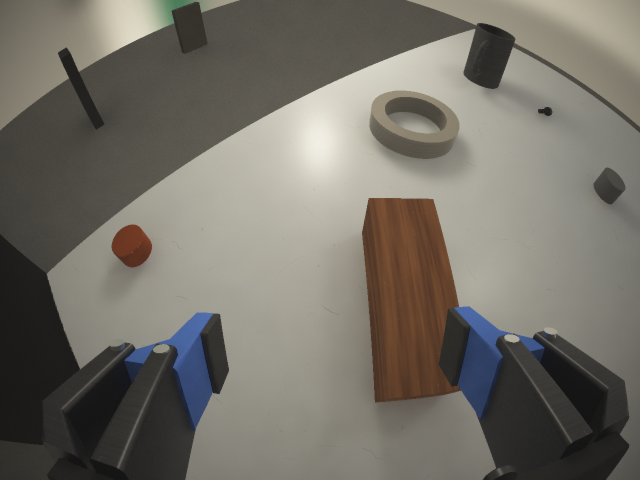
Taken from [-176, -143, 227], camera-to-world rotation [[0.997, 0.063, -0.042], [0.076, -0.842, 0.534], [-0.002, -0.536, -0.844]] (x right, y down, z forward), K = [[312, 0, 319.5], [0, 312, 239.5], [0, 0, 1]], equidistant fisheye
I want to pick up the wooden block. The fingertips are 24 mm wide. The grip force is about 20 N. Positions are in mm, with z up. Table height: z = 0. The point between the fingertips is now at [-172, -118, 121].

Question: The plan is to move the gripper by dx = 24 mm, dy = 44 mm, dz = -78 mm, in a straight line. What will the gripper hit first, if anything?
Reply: The wooden block

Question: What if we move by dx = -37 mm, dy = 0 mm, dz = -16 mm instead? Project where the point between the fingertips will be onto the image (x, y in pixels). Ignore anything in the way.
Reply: [242, 344]

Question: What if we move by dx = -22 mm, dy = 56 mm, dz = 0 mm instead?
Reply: [292, 211]
